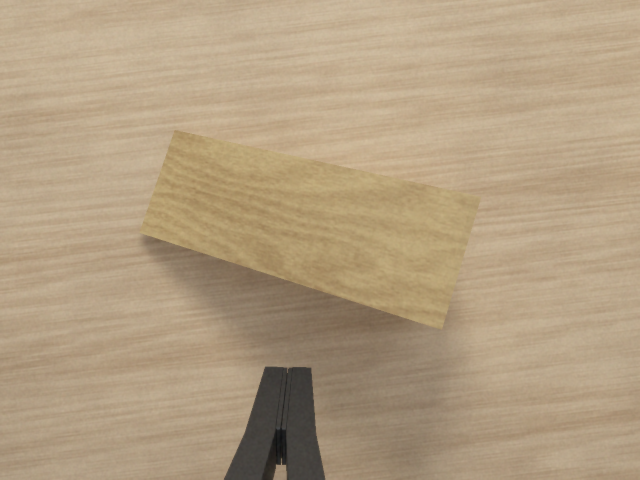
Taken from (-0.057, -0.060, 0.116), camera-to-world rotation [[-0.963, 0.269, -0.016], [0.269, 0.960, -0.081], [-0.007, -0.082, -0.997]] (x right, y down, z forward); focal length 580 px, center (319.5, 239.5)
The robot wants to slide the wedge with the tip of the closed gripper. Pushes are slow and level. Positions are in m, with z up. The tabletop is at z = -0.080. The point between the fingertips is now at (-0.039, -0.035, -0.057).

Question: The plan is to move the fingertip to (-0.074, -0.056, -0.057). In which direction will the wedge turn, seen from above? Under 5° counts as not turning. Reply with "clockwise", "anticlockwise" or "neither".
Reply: anticlockwise
